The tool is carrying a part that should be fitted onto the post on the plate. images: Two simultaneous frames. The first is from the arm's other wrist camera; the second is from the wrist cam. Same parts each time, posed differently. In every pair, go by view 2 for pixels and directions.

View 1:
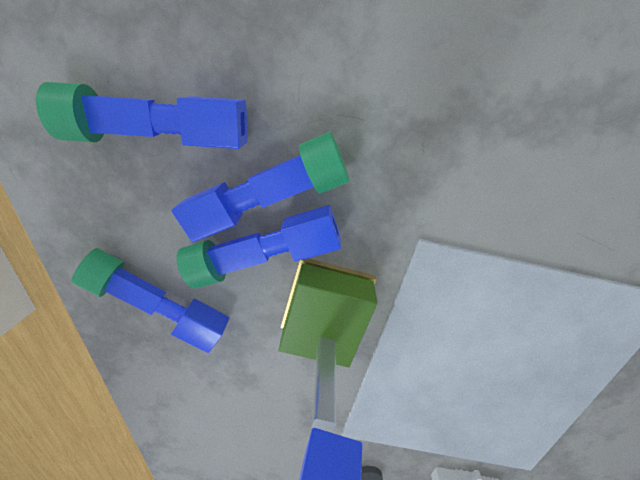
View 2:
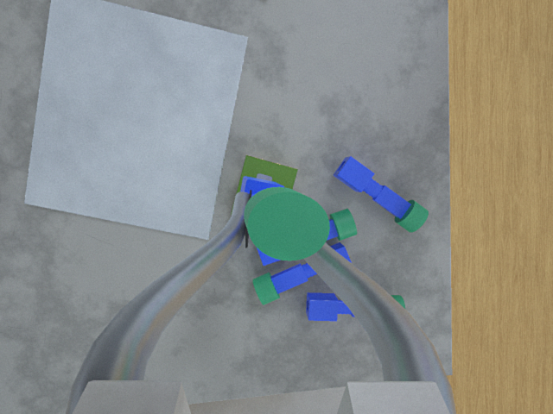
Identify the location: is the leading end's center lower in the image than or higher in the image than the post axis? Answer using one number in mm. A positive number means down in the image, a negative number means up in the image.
+6.5
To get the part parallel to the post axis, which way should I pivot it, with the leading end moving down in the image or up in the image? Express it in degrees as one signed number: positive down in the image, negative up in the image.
+3
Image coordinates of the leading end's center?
(257, 192)
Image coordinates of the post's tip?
(263, 180)
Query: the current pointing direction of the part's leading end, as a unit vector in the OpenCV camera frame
[-0.18, -0.17, 0.97]

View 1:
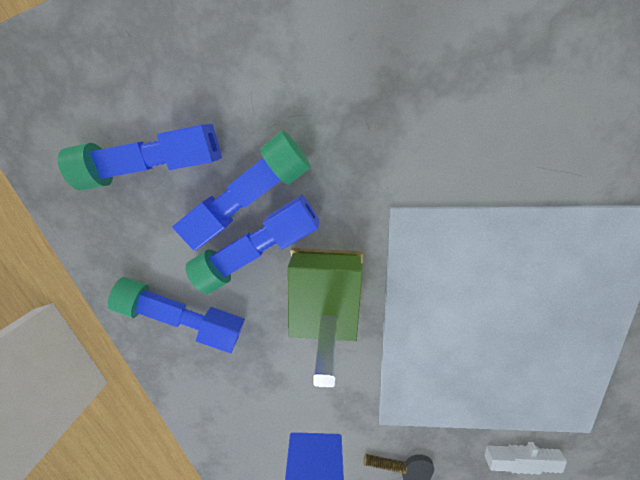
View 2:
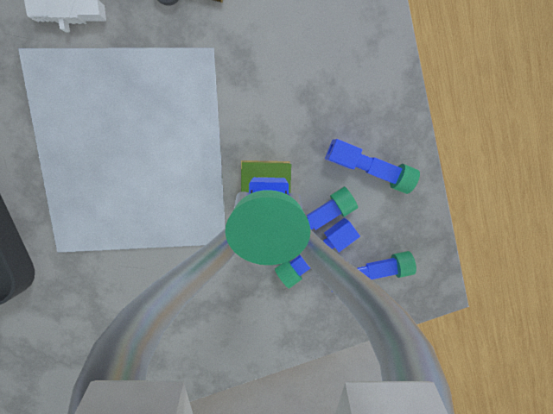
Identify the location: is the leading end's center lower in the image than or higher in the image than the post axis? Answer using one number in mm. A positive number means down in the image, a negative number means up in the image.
-2.2
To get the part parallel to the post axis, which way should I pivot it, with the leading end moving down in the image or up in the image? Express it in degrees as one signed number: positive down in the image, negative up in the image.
-1
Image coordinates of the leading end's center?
(268, 191)
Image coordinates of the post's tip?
(264, 188)
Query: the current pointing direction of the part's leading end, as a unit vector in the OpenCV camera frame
[-0.02, -0.19, 0.98]

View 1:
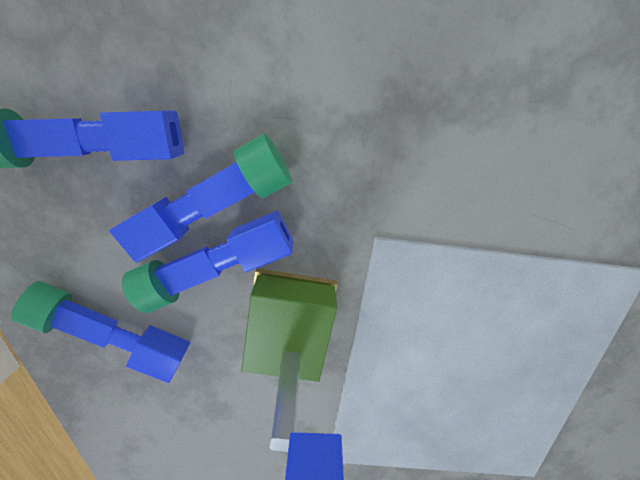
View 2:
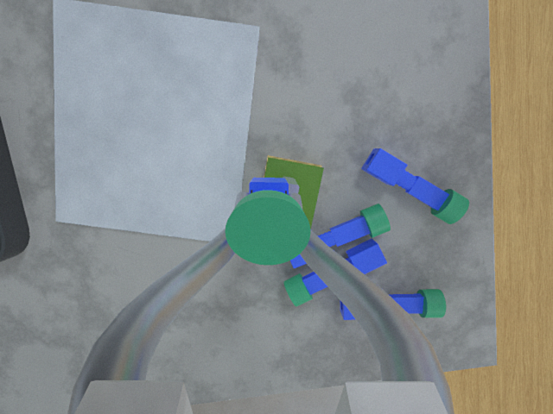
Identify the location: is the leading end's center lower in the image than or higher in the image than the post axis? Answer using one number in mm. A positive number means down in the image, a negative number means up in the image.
+1.0
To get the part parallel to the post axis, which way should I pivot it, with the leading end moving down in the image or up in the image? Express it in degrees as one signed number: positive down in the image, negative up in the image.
0
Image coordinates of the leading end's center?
(268, 191)
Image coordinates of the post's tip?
(290, 189)
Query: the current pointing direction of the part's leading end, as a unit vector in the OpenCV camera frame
[-0.02, -0.19, 0.98]

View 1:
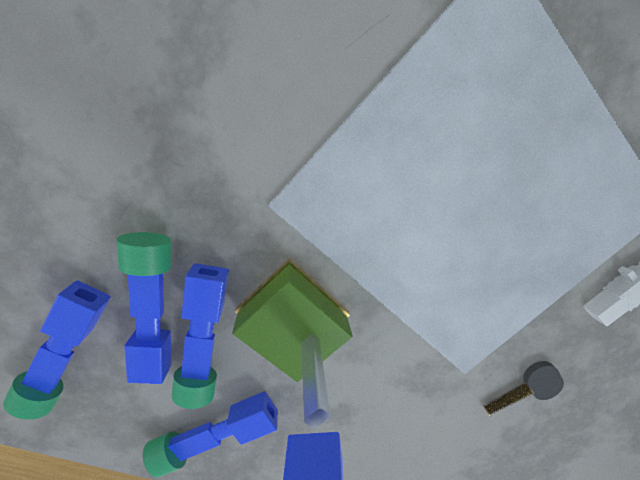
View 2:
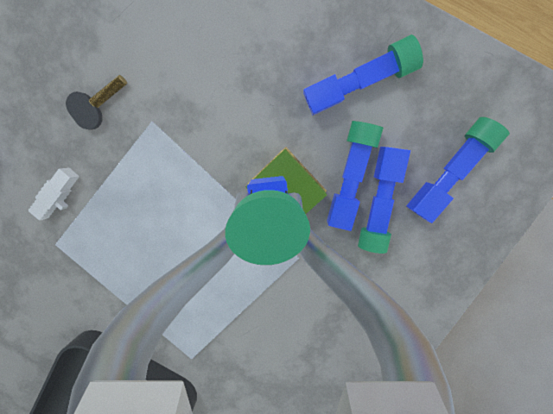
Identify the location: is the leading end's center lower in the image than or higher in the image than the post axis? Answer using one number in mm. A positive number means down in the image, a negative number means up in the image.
-4.1
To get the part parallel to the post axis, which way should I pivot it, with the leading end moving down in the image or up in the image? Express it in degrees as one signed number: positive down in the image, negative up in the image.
-2
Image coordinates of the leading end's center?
(268, 191)
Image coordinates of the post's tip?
(268, 196)
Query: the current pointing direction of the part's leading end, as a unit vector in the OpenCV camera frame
[-0.02, -0.19, 0.98]

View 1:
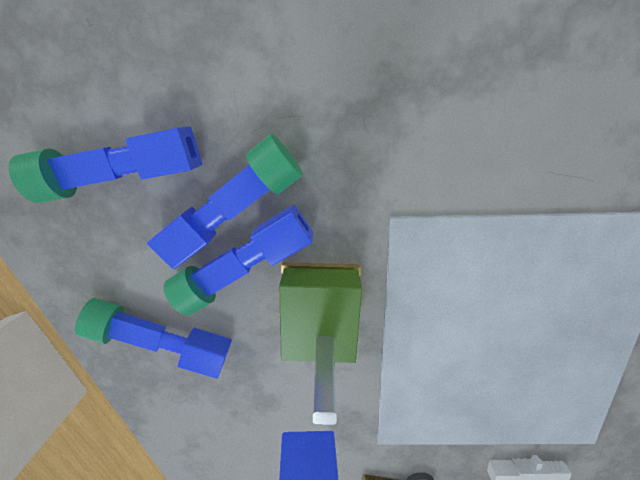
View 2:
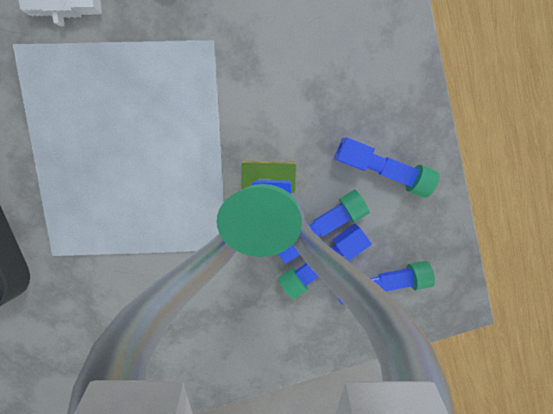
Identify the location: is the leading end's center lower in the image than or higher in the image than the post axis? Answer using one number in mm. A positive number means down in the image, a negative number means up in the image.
+0.2
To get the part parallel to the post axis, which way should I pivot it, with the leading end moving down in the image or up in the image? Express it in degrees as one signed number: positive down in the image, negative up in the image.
-3
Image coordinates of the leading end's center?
(273, 194)
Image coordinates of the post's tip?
(263, 191)
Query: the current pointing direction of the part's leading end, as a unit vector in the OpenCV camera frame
[0.04, -0.14, 0.99]

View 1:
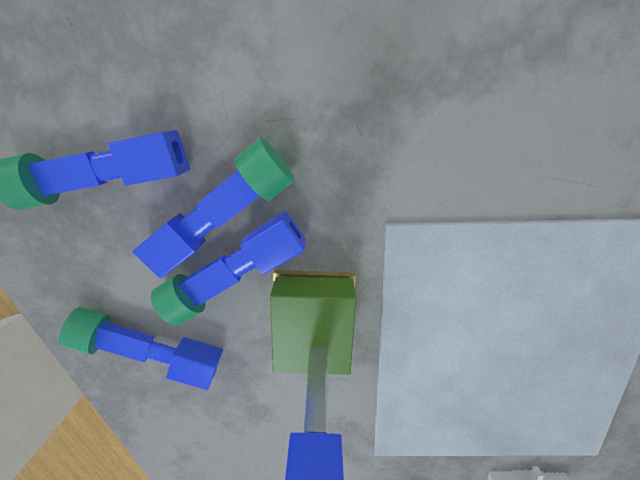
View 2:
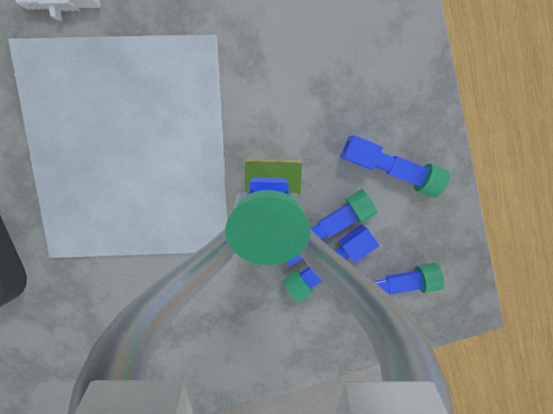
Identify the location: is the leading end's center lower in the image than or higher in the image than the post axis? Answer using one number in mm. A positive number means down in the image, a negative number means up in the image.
0.0
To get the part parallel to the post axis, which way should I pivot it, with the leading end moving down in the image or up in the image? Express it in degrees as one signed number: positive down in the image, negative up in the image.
0
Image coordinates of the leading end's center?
(268, 191)
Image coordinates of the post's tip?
(268, 190)
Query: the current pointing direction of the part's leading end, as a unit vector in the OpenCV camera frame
[-0.02, -0.19, 0.98]
